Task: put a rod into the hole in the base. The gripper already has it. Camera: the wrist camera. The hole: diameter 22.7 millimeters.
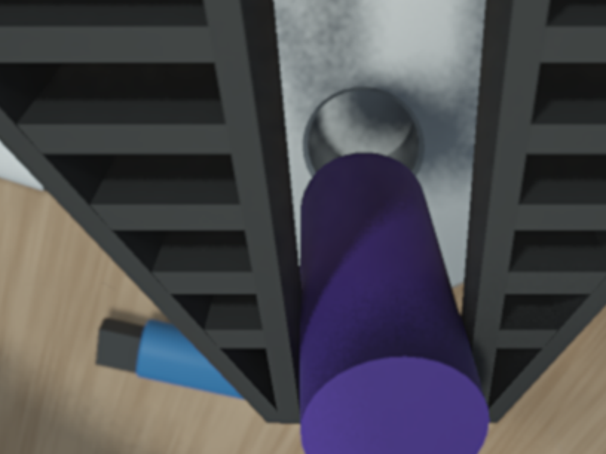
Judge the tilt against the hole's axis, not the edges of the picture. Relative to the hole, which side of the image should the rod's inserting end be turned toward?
Right

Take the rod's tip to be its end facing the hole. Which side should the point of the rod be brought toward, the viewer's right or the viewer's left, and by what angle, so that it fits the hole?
The viewer's right, 4°

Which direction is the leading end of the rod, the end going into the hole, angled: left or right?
left

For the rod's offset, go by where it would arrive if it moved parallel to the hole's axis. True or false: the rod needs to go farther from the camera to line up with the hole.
True
